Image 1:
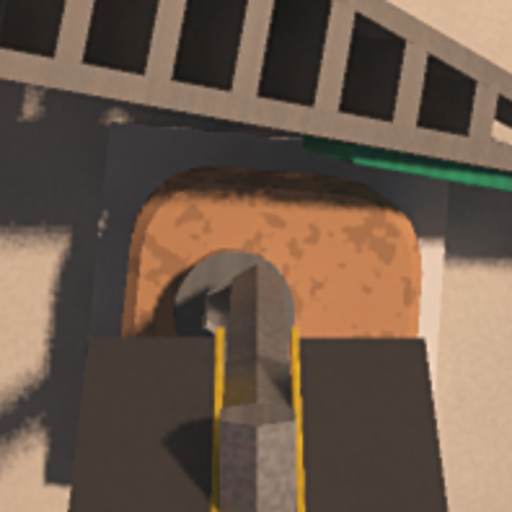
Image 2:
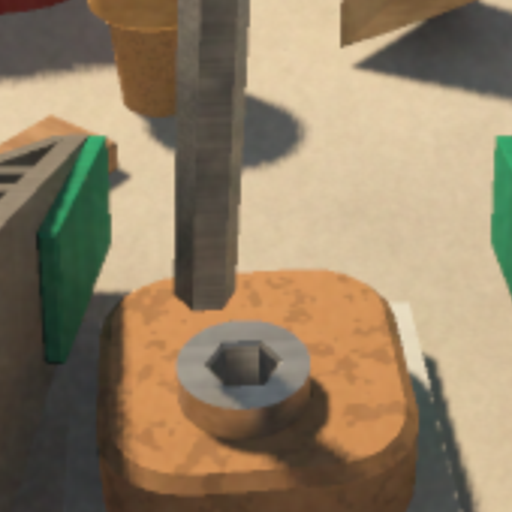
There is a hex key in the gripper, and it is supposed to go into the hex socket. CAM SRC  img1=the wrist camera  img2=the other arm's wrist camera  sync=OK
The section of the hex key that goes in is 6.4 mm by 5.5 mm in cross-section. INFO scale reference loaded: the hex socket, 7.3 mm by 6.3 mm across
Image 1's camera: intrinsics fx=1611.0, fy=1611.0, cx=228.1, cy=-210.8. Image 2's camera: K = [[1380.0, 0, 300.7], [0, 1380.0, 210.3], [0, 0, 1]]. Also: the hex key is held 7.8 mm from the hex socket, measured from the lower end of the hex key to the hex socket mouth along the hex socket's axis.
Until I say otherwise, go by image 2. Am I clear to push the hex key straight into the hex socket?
No. Tilt the hex key's tail end 4° left and 3° farther from the camera, pivoting on its tip. Turn it 5° clockwise, as seen from its tail end. Shift the hex key 3.7 mm right and 1.7 mm closer to the camera. Then slide it straight in.
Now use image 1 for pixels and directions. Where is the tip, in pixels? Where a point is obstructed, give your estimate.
(257, 292)
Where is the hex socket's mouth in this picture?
(234, 314)
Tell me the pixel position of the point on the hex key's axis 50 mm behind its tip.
(257, 413)
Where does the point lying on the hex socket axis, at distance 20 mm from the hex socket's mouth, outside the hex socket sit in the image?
(243, 342)
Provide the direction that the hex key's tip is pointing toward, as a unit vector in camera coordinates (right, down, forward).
[0.02, 0.11, 0.99]
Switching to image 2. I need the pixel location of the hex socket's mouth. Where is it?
(243, 362)
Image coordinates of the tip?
(204, 295)
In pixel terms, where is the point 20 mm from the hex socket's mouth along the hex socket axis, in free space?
(238, 205)
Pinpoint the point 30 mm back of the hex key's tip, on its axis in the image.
(213, 40)
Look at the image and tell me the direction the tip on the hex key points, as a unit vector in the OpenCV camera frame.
[-0.07, 0.79, 0.61]
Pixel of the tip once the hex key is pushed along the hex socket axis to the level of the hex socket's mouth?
(207, 353)
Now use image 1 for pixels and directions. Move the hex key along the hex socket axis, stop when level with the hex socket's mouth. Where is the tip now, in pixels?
(253, 283)
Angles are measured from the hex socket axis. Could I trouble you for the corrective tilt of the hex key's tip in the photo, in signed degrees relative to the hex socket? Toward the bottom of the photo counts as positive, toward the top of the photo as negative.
+3°
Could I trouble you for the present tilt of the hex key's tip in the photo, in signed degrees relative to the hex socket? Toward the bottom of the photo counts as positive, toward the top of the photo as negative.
-3°
